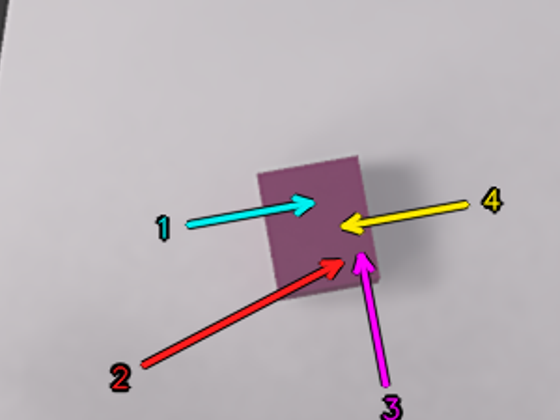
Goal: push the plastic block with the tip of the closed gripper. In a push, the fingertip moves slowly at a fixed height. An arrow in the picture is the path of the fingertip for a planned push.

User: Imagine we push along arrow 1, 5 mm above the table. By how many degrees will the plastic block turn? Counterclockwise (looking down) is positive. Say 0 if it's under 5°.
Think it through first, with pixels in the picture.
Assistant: The push goes from (189, 224) to (310, 202).
In the picture, it goes mostly right.
The center of mass is at (318, 229).
The push's line passes above the center of mass.
Pushing right, above the center of mass, turns it clockwise.
Answer: -24
